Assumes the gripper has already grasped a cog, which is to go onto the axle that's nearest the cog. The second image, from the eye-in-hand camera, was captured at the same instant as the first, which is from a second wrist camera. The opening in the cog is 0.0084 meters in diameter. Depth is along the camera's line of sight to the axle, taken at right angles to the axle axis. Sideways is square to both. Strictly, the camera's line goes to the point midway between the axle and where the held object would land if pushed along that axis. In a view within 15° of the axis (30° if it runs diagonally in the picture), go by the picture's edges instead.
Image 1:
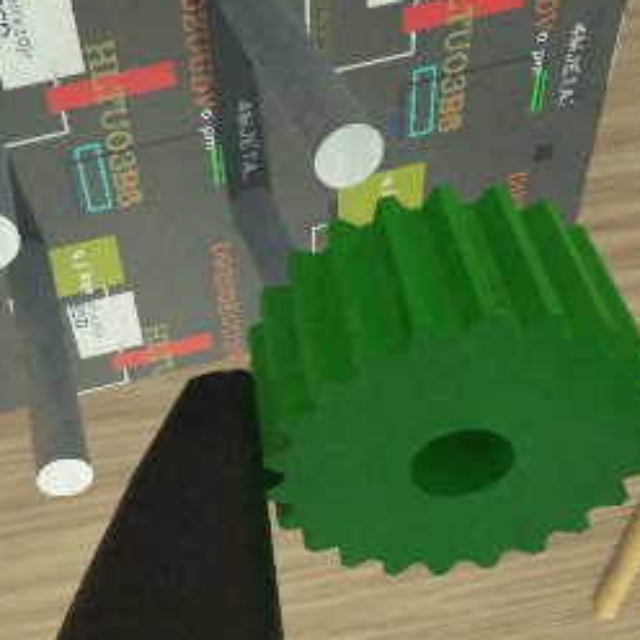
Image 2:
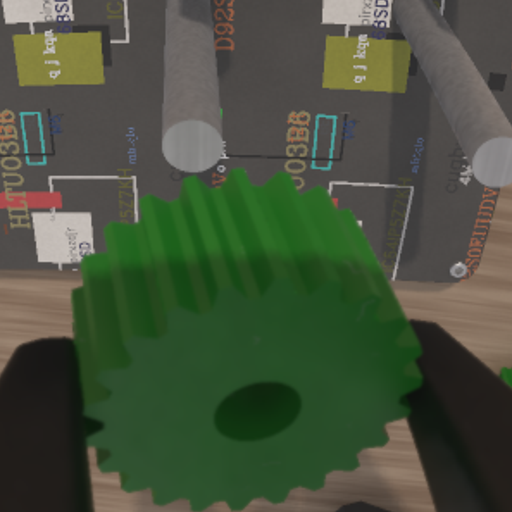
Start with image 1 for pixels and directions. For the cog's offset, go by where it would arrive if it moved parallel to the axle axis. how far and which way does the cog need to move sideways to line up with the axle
3 mm right
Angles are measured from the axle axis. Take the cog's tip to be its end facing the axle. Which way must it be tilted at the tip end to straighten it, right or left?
left
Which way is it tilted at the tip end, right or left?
right
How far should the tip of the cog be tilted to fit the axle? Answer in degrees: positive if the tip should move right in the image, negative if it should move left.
-9°
